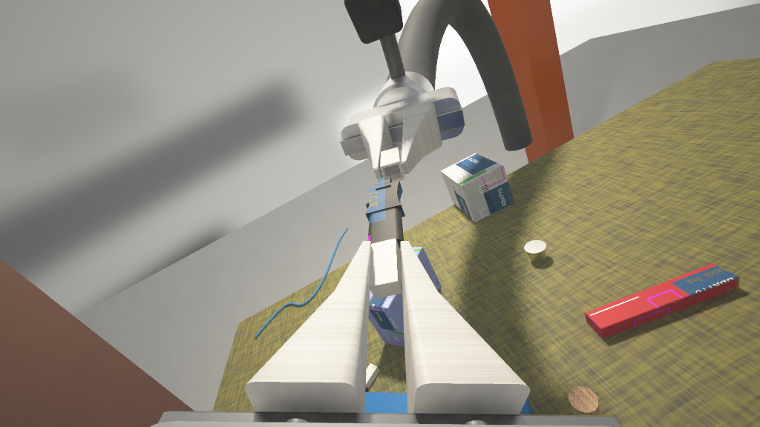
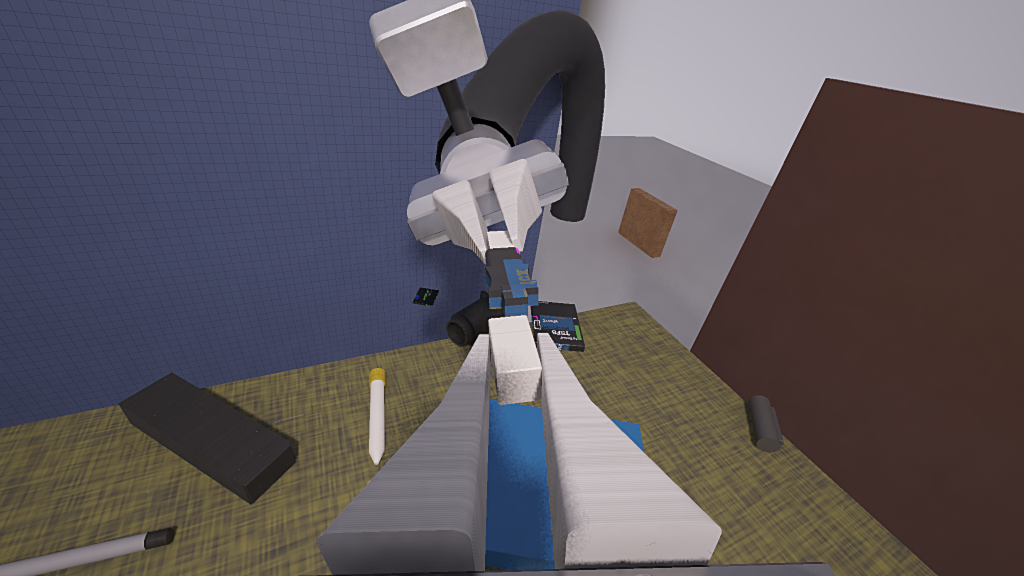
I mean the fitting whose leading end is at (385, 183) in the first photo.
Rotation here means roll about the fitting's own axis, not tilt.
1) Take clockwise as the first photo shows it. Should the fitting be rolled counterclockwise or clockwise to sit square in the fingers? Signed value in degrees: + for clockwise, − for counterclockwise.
17
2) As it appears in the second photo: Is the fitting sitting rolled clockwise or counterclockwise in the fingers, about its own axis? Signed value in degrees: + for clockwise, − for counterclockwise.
17
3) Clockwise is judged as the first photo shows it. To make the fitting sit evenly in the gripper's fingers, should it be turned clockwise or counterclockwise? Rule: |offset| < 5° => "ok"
Clockwise
